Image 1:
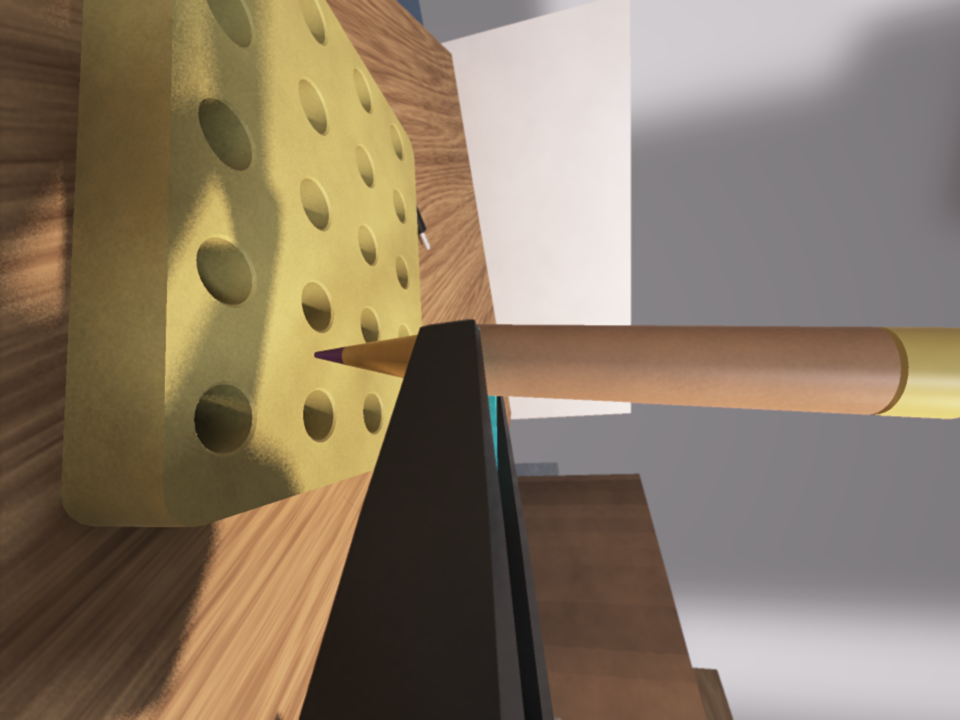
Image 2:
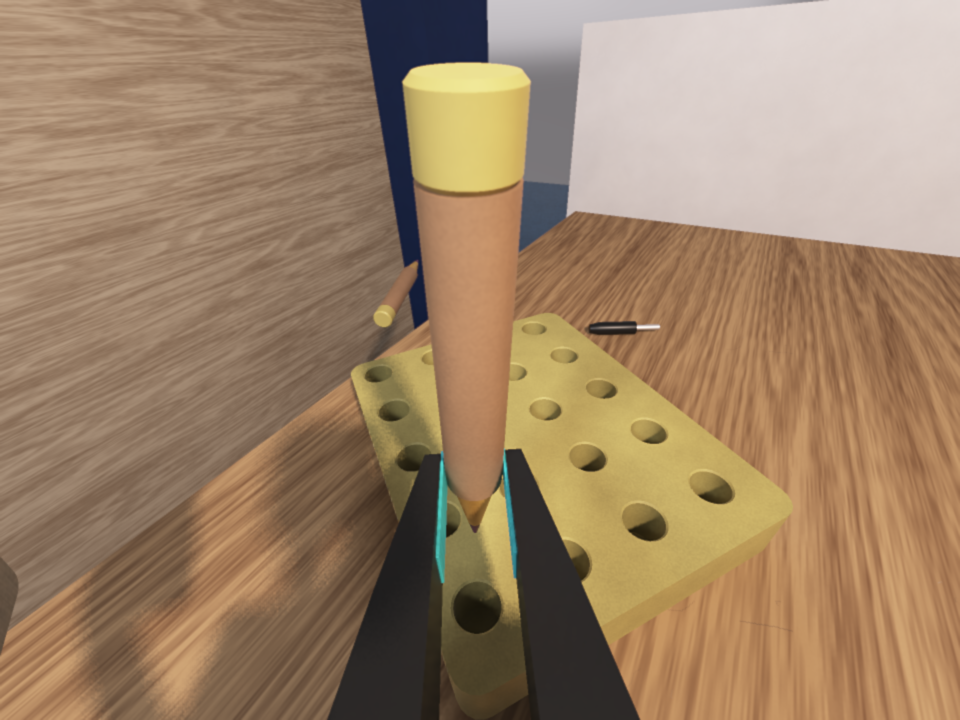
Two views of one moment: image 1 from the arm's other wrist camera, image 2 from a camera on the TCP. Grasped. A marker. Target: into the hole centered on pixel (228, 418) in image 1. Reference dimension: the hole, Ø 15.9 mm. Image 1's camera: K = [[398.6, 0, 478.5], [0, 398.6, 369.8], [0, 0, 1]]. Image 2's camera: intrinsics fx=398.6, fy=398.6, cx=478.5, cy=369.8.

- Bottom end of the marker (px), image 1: (315, 354)
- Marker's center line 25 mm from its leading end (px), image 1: (413, 357)
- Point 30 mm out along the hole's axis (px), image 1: (345, 410)
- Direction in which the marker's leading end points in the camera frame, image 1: [-0.97, -0.03, 0.24]
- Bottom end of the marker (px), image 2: (475, 530)
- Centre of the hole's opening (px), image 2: (477, 605)
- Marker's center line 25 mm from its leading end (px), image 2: (474, 491)
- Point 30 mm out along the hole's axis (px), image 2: (472, 559)
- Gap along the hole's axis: 18.5 mm
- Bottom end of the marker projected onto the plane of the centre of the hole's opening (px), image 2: (477, 559)
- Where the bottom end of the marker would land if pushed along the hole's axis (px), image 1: (250, 361)

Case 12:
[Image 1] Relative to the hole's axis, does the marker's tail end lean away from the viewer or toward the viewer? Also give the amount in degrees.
1 deg toward

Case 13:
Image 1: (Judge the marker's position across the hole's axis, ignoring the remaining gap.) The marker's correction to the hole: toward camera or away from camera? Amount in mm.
Toward camera, 7.9 mm.

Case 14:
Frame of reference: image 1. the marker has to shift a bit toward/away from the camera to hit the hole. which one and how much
toward, 7.9 mm

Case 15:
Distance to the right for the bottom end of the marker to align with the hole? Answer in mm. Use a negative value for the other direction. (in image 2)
-1.6
